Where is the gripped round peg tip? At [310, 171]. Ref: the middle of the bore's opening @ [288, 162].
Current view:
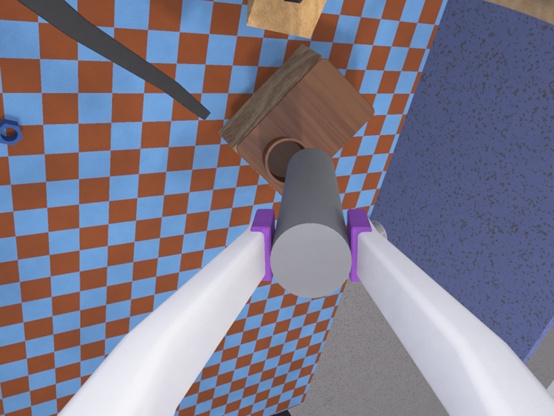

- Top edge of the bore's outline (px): [288, 140]
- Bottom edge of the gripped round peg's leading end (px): [310, 193]
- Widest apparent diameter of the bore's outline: 43 px
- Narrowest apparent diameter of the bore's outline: 42 px
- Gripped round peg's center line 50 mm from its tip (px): [310, 198]
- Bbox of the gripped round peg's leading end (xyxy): [287, 147, 334, 193]
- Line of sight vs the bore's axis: 6.6 degrees
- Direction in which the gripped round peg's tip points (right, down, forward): [0.06, -0.31, 0.95]
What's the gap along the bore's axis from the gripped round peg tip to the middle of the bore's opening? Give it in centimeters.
Hard to tell when looking along the axis: probably 3.50 to 6.60 cm. A side view would help.
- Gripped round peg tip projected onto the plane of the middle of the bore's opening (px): [301, 164]
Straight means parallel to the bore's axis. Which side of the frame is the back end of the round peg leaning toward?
Left
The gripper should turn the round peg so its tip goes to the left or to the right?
So the tip goes to the left.
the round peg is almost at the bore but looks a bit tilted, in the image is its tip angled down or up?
its tip is angled up.
